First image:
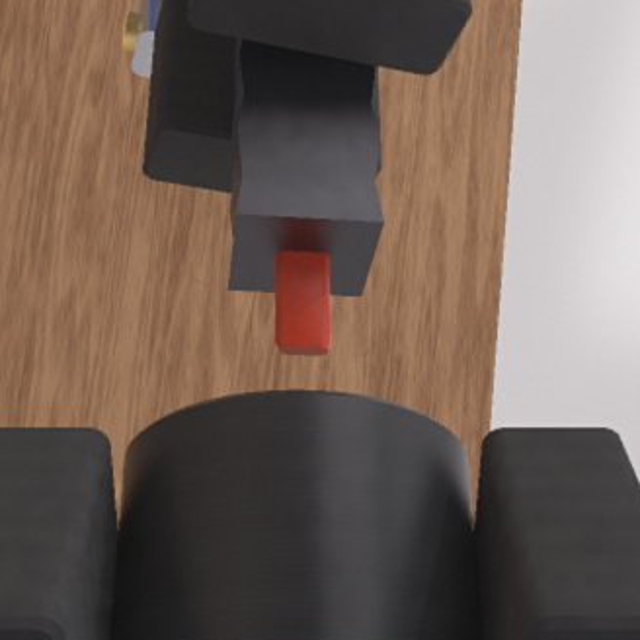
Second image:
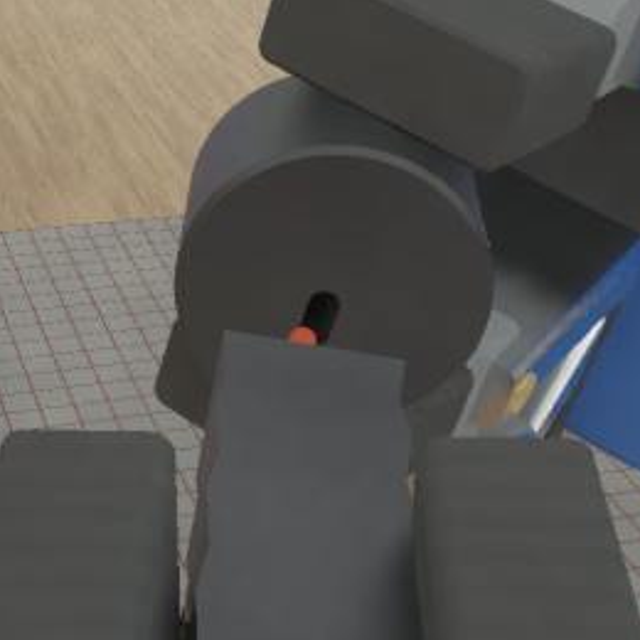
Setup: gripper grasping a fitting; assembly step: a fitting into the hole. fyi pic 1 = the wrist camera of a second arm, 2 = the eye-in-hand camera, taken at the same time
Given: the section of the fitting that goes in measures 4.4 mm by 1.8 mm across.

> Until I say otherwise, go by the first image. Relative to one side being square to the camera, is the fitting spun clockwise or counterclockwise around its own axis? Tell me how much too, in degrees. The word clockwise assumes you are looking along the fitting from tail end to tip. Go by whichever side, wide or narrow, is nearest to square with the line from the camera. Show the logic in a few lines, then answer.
Across its tip, its midline runs from (279, 349) to (327, 351)
Square to the camera, that would run from (279, 351) to (327, 350)
So it's rolled about 7° counterclockwise
So: counterclockwise, 7°
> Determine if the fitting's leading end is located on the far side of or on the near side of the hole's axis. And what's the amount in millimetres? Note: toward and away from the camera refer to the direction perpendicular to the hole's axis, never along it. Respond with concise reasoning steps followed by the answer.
The first image: tip at (303, 350), hole at (264, 463)
The second image: tip at (299, 351), hole at (318, 319)
Let g be the gap along the axis, d the offset away from the first image's camera, and s the offset to the right in the first image
s ≈ 2.9 mm
In the first image it looks 8.7 mm out along the axis: 0.92 g - 0.38 d + 0.01 s = 8.7
In the second image it looks -1.4 mm across the axis (right is positive): -0.96 d + 0.29 s = -1.4
Solving: g = 10.4 mm, d = 2.3 mm
So: far side, 2.3 mm
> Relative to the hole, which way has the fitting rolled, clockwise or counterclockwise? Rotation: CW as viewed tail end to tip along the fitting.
counterclockwise
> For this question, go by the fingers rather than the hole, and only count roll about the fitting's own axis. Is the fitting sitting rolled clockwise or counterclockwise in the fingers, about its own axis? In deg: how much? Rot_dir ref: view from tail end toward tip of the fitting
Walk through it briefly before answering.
Across its tip, its midline runs from (279, 349) to (327, 351)
Square in the fingers, that would run from (280, 347) to (326, 353)
So it's rolled about 10° clockwise
So: clockwise, 10°
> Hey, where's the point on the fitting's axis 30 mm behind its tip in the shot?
(300, 57)
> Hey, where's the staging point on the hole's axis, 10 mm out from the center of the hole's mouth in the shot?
(265, 340)
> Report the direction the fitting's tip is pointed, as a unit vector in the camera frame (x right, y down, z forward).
[0.01, 0.87, -0.50]
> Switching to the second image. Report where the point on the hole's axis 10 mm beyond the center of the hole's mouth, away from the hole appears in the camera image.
(319, 390)
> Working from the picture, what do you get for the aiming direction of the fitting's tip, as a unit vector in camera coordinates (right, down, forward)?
[0.03, -0.47, 0.88]
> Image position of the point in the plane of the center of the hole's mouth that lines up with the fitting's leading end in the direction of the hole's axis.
(300, 279)
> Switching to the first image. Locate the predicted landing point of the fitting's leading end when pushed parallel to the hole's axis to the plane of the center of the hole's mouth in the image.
(303, 475)
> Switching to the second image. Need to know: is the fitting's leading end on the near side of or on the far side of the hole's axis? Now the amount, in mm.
near side, 3.4 mm
